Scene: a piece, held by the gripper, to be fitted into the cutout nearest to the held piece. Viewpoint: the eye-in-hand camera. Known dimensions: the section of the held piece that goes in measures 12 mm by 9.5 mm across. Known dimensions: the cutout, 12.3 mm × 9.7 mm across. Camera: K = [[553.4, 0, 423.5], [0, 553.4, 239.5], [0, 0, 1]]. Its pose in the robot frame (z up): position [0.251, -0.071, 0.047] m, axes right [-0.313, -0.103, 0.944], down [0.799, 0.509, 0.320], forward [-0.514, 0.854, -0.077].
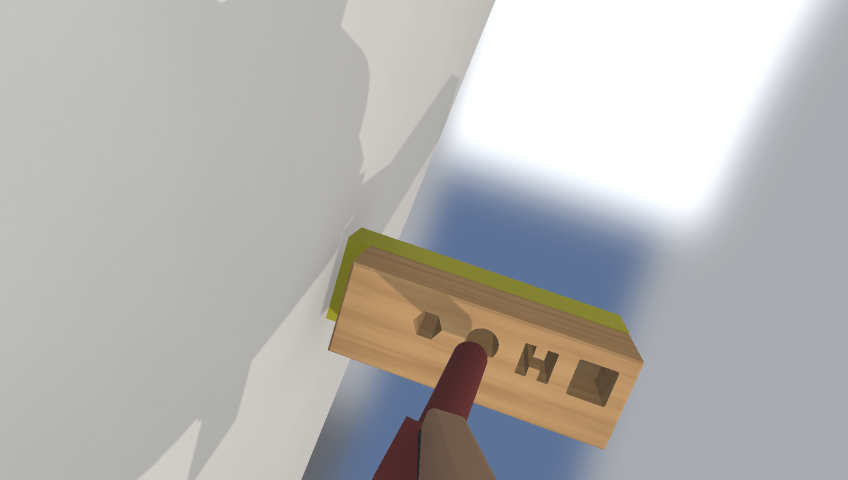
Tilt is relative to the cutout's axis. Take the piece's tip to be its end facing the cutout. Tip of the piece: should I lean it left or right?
Left.

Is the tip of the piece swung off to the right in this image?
Yes.
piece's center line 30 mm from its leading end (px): [451, 402]
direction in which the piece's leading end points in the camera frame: [0.26, -0.24, 0.94]

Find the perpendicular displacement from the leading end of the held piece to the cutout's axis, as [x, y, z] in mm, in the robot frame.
[-0.7, -0.7, 3.1]
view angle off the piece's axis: 28°
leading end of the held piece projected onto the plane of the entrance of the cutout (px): [472, 343]
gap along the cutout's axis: 11 mm

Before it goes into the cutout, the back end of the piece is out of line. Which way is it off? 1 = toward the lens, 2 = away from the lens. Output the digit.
2
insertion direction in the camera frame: [0.15, -0.22, 0.96]

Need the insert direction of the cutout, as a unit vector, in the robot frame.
[-0.72, 0.70, 0.00]
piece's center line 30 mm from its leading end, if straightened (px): [462, 400]
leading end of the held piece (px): [470, 357]
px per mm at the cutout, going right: 2.8
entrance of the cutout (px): [481, 344]
